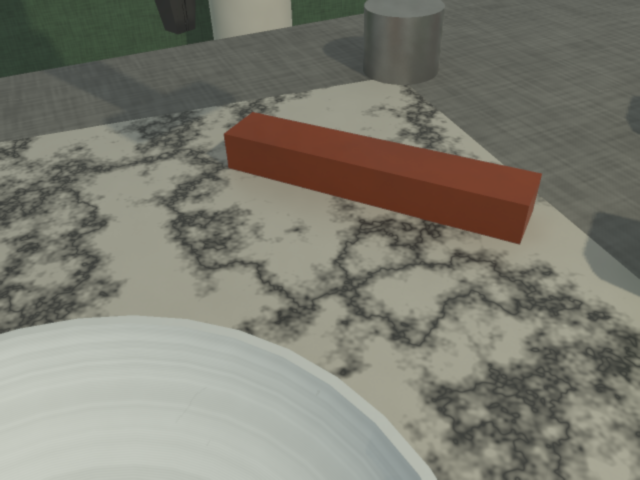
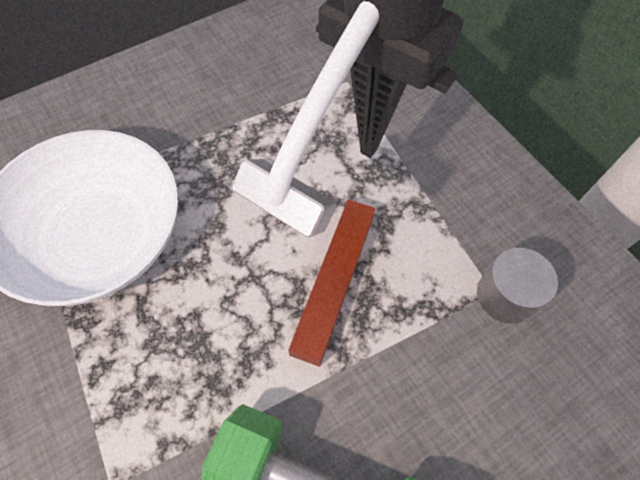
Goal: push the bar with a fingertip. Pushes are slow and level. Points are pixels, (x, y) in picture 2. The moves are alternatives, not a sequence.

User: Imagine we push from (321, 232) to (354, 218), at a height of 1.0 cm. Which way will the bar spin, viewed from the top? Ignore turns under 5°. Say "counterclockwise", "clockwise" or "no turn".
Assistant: clockwise

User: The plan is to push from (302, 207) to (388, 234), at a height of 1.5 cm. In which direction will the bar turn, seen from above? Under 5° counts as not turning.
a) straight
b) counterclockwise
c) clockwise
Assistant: c

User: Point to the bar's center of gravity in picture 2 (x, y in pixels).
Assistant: (334, 278)

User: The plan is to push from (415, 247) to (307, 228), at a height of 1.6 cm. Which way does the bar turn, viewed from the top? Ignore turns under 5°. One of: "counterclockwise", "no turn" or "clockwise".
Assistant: counterclockwise

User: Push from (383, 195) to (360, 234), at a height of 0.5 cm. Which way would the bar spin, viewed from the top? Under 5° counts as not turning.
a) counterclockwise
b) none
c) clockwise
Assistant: b

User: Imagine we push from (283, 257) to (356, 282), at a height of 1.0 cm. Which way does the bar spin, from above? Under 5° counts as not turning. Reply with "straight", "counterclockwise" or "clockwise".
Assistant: clockwise

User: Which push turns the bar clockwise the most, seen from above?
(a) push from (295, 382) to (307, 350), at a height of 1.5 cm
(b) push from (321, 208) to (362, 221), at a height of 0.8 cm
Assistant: (b)

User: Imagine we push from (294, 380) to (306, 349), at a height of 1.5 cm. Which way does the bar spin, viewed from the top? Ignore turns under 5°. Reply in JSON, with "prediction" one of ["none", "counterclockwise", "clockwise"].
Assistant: {"prediction": "none"}

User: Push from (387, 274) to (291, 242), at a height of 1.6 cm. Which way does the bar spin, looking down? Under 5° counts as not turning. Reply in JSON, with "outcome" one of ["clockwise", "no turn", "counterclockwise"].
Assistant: {"outcome": "counterclockwise"}

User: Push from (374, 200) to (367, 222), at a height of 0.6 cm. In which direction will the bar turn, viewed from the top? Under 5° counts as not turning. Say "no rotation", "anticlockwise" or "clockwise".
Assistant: no rotation

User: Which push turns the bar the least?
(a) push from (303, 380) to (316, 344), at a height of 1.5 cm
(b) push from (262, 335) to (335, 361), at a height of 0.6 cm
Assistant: (a)
